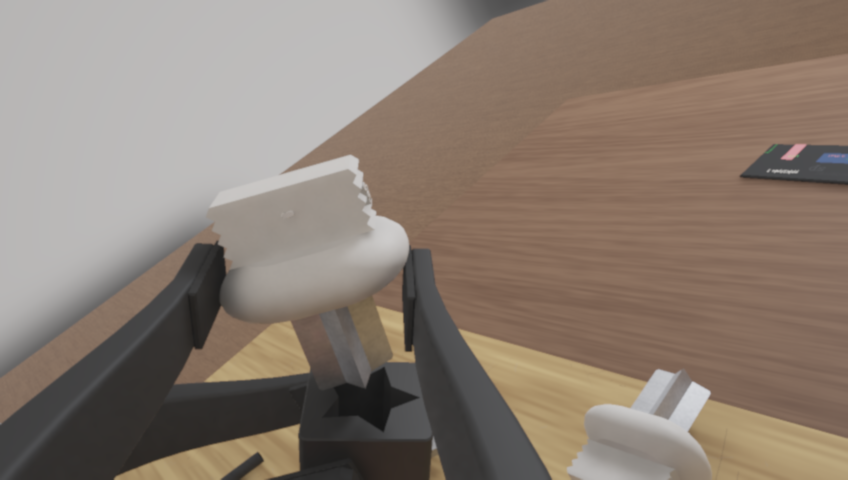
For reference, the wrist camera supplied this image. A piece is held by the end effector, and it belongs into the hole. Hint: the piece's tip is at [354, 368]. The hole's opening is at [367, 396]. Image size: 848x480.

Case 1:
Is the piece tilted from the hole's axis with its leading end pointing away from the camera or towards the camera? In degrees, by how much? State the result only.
2 degrees towards
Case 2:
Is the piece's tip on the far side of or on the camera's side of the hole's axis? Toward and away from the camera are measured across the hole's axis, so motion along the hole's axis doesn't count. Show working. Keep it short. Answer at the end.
Leading end at [354, 368], hole at [367, 396]
Gap along the axis ≈ 4.5 mm
Pushed straight in, it lands at [354, 382]
Its miss has a component of 14.2 px away from the camera
Scale that way ≈ 2.59 px/mm
Offset = 14.2 / 2.59 = 5.5 mm
=> far side
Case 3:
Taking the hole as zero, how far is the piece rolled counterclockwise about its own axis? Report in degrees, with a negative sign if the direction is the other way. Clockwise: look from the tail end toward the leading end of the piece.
1
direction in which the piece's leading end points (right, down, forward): [0.26, 0.87, 0.41]
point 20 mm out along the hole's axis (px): [369, 328]
